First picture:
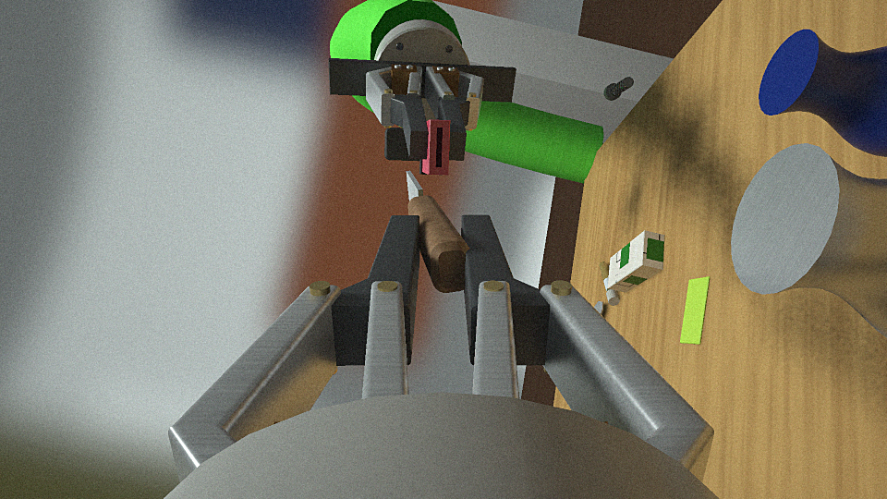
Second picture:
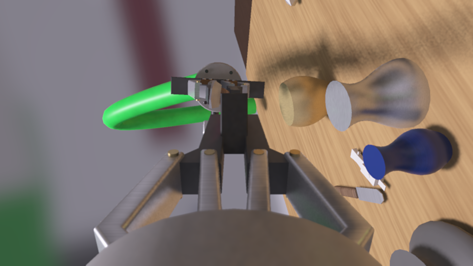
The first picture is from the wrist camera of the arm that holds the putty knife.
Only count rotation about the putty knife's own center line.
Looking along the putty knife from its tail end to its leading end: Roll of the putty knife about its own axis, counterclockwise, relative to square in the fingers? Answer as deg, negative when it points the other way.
+5
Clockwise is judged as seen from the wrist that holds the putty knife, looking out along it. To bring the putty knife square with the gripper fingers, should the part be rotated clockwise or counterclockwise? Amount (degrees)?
clockwise, 5°
